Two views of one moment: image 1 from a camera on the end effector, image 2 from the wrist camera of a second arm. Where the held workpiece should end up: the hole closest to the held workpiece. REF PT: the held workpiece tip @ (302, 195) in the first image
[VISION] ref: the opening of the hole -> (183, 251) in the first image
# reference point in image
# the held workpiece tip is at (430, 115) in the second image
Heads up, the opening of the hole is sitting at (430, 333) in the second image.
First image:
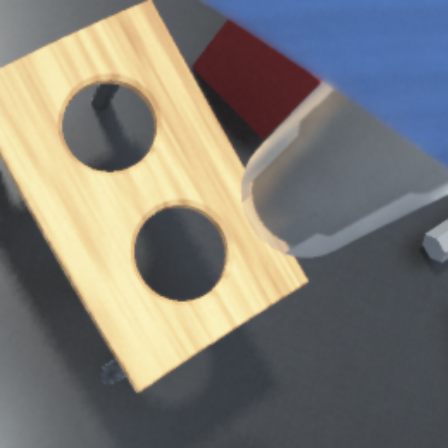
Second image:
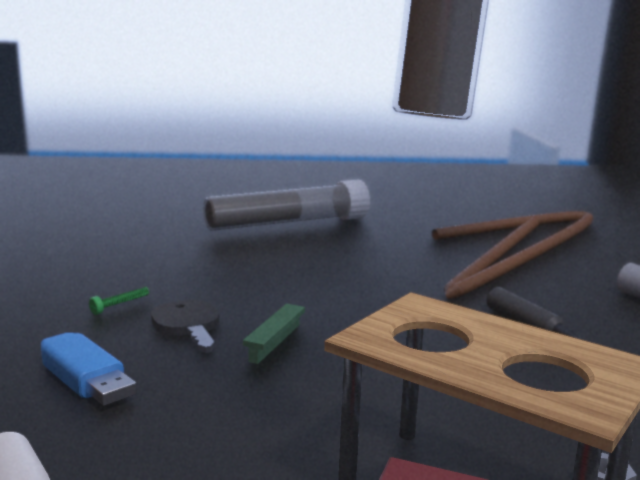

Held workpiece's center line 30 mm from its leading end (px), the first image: (374, 141)
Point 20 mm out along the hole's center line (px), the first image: (210, 229)
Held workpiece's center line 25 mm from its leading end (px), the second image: (445, 8)
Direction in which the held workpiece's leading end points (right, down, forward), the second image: [-0.10, 0.97, 0.23]
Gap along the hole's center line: 0.0572 m
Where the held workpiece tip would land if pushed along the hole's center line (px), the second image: (414, 330)
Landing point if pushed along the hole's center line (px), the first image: (197, 267)
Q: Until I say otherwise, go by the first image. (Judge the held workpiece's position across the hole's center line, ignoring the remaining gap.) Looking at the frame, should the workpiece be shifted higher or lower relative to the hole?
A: Higher
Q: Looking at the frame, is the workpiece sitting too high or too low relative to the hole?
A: Too low
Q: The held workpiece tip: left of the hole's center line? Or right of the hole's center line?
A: Right
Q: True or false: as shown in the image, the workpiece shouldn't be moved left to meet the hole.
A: False
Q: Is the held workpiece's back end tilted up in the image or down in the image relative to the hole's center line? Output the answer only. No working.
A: Down
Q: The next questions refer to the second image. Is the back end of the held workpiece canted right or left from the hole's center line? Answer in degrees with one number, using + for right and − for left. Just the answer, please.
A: 3
